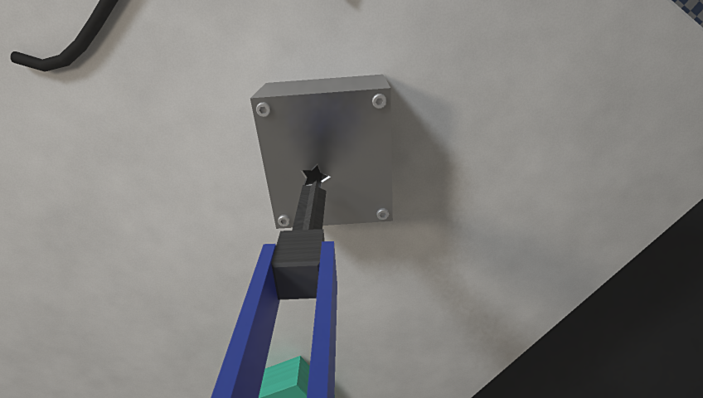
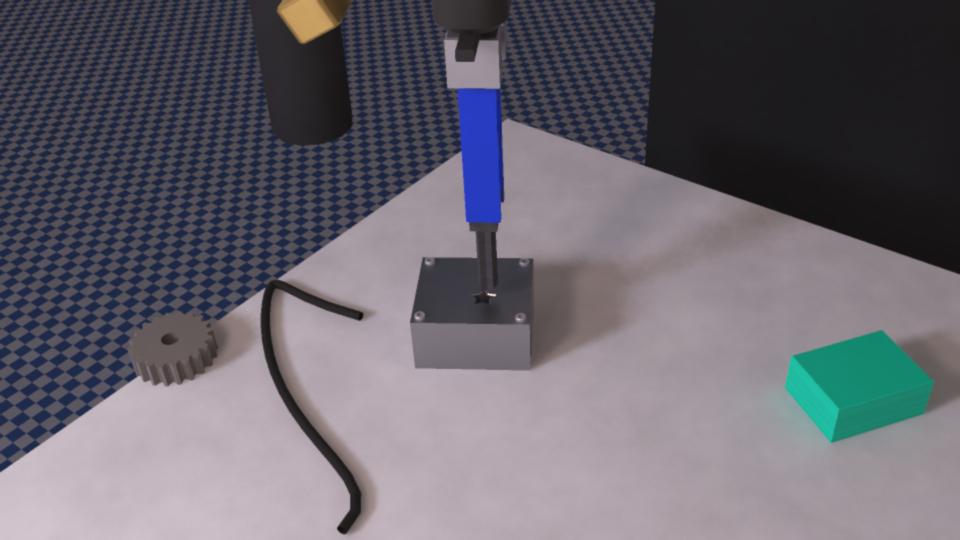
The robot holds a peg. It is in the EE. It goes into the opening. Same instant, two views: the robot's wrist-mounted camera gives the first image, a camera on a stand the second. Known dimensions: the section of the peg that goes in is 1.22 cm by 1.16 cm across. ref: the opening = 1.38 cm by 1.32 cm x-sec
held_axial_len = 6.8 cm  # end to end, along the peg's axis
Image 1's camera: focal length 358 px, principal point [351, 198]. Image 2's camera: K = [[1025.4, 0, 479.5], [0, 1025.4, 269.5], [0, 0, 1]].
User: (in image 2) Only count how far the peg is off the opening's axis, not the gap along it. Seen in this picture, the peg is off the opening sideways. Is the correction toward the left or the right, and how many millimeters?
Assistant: Toward the left, 3.3 mm
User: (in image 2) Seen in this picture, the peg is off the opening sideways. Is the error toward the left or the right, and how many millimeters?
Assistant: Toward the right, 3.3 mm
